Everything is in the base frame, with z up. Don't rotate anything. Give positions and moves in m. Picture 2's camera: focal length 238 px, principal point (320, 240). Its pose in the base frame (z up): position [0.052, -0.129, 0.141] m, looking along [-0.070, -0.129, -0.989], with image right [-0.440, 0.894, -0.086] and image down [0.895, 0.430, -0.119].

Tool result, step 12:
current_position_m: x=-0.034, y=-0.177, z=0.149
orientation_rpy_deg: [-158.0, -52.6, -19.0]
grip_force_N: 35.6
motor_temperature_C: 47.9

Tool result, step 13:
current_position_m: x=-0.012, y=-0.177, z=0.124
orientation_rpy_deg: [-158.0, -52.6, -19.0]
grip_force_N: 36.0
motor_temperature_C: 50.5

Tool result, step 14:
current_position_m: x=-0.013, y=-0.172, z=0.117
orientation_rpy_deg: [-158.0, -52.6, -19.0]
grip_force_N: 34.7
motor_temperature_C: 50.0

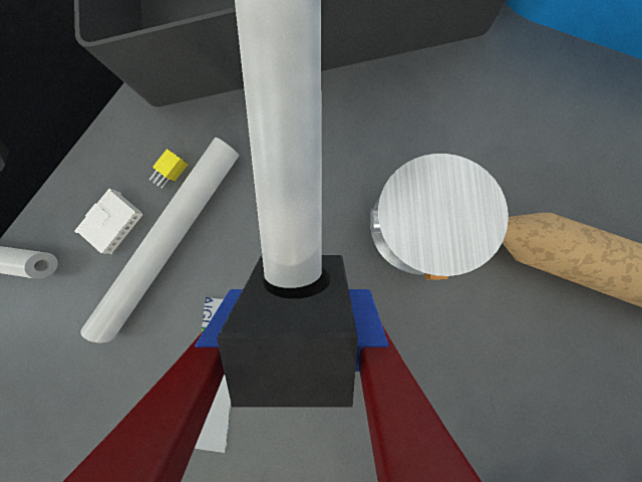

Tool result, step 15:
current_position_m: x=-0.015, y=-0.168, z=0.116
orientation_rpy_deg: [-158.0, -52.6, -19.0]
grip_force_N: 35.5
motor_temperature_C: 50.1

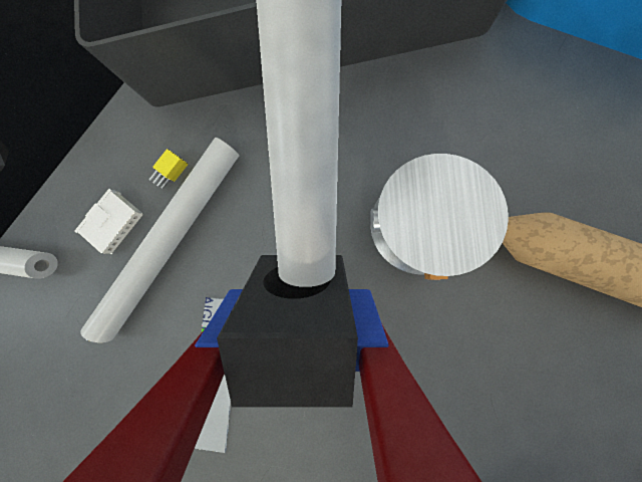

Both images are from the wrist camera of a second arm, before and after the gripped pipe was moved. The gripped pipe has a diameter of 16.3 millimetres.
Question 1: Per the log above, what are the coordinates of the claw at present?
x=-0.015, y=-0.168, z=0.116
